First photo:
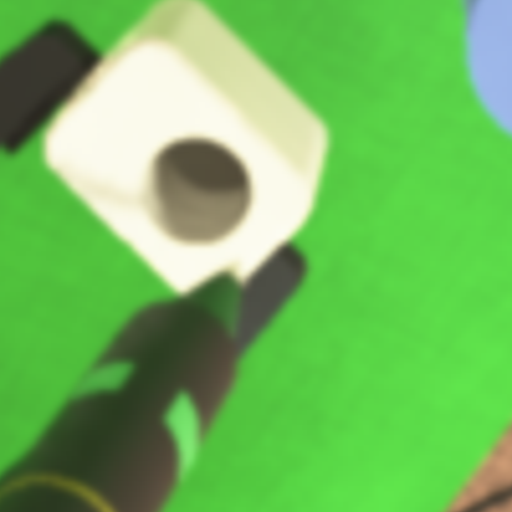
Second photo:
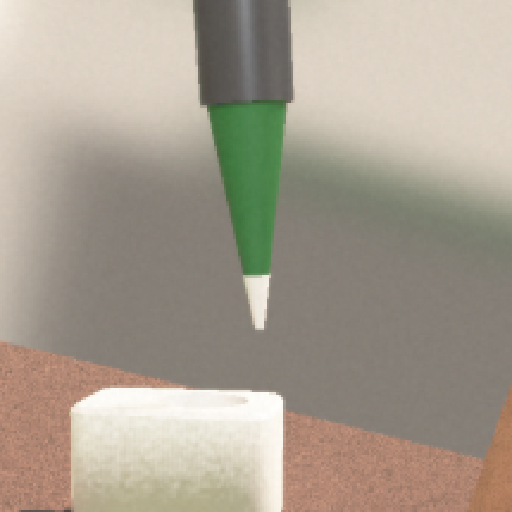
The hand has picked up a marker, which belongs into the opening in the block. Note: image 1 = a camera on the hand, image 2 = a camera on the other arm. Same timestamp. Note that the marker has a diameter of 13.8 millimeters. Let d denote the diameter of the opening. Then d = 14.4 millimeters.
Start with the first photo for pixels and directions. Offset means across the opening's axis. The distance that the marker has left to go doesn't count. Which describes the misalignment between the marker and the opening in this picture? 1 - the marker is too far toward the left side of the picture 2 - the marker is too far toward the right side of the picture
2

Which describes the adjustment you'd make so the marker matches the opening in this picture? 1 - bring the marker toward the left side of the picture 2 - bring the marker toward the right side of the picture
1

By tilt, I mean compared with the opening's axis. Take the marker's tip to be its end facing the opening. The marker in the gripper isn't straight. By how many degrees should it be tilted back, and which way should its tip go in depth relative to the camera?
3°, tip away from the camera

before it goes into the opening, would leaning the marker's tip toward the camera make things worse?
yes

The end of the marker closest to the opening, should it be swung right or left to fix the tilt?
It should be swung left.

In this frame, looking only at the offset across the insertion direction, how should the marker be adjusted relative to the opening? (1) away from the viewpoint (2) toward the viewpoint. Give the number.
2

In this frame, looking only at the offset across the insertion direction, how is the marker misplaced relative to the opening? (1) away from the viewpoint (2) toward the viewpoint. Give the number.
1

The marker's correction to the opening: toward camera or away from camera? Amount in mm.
Toward camera, 3 mm.
